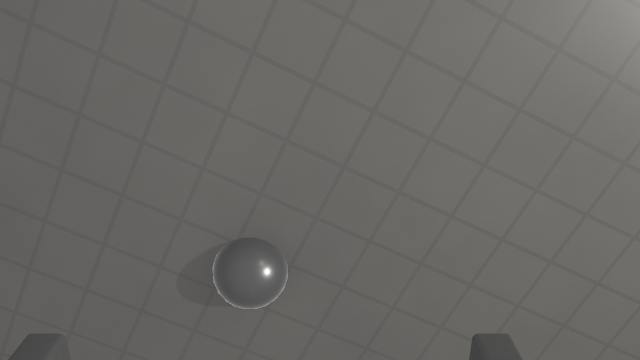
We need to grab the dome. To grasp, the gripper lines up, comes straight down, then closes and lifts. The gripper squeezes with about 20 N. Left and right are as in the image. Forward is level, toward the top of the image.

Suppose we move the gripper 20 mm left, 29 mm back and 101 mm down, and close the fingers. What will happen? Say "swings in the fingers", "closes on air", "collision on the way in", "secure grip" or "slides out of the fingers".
slides out of the fingers

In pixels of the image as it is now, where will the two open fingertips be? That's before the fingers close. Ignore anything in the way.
[139, 248] and [351, 248]

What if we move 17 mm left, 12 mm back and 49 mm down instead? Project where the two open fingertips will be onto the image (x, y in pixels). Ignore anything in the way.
[91, 282] and [371, 282]

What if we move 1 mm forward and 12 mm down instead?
[92, 319] and [455, 319]
